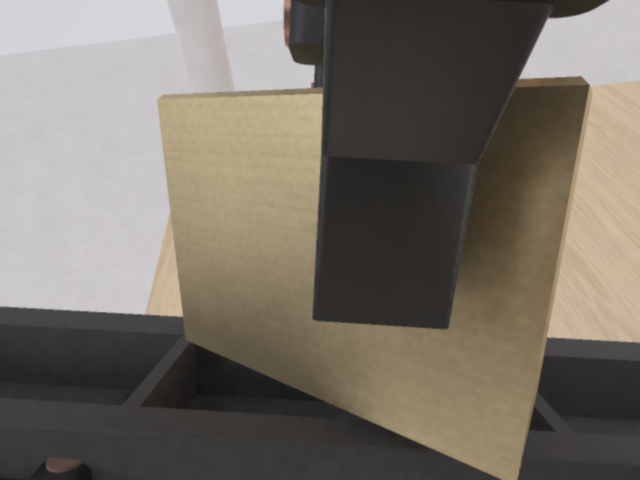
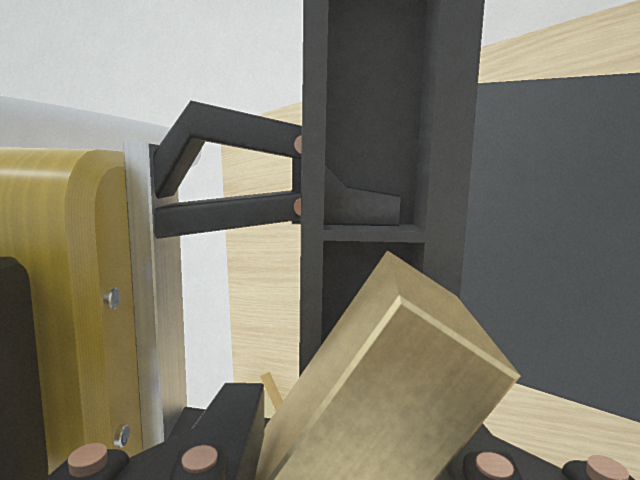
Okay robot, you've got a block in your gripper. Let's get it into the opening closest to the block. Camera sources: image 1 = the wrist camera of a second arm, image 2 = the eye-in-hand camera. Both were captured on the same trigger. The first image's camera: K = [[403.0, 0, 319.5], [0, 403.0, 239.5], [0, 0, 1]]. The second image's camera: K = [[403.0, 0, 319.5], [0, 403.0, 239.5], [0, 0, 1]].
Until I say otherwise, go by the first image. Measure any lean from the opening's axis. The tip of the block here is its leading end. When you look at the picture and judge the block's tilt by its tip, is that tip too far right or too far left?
The tip is too far right.
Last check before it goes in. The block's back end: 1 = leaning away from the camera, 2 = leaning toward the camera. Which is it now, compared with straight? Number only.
2
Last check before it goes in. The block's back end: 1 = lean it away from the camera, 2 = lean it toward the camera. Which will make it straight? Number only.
1
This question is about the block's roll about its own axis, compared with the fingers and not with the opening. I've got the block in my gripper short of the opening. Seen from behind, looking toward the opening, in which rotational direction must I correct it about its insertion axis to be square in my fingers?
Counter-clockwise
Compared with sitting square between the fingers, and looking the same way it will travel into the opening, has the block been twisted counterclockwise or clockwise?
clockwise
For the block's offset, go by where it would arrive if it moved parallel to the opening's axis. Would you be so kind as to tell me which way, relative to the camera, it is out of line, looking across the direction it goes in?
Toward the camera
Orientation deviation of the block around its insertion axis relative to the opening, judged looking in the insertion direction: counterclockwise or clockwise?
clockwise
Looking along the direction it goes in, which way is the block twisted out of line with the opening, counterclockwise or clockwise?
It's twisted 32° clockwise out of line.
